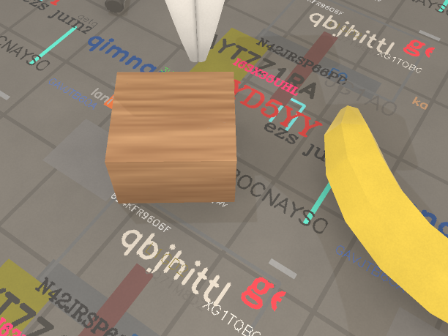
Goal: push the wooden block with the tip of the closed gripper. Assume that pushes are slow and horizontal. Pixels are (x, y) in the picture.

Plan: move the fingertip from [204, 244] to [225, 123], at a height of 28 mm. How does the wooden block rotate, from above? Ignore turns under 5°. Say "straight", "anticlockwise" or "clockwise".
anticlockwise
